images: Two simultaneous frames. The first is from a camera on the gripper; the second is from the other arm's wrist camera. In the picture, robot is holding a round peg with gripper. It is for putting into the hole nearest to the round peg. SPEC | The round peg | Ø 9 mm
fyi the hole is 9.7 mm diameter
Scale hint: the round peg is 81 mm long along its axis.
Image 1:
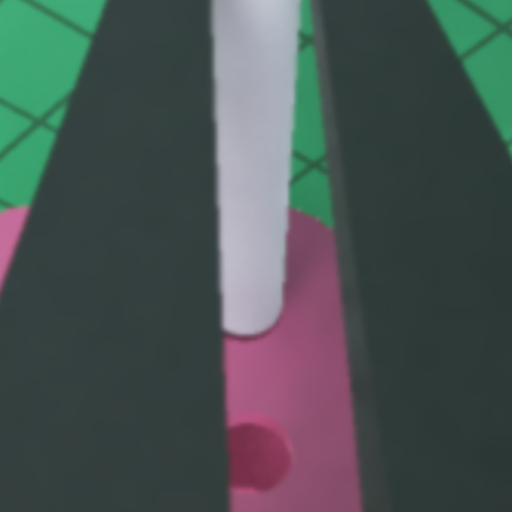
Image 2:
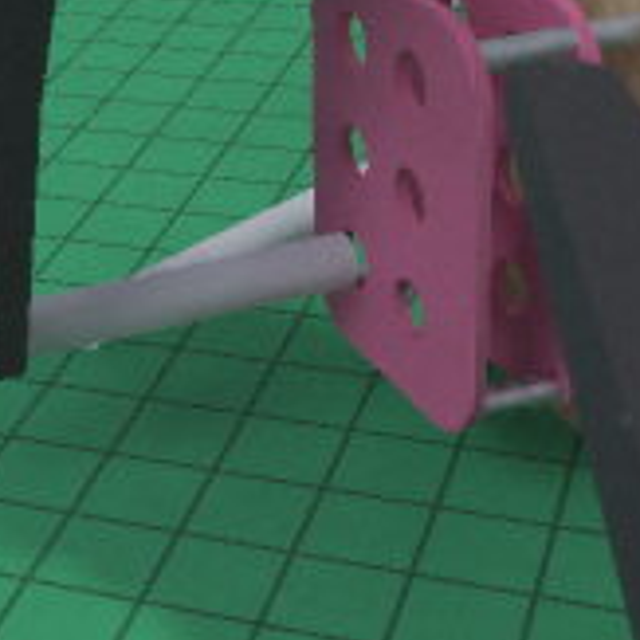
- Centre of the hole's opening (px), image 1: (243, 306)
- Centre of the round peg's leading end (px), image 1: (244, 302)
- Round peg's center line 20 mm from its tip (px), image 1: (248, 198)
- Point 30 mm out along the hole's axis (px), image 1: (248, 146)
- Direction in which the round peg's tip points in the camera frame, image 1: [0.02, 0.77, 0.63]
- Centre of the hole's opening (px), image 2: (352, 258)
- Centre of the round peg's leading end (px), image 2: (346, 259)
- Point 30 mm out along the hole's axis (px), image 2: (181, 296)
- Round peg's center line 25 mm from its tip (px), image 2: (204, 290)
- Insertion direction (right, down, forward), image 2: [0.95, -0.17, 0.27]
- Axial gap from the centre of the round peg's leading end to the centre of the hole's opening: 1.1 mm
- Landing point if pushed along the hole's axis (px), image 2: (352, 257)
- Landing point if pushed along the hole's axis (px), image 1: (244, 307)
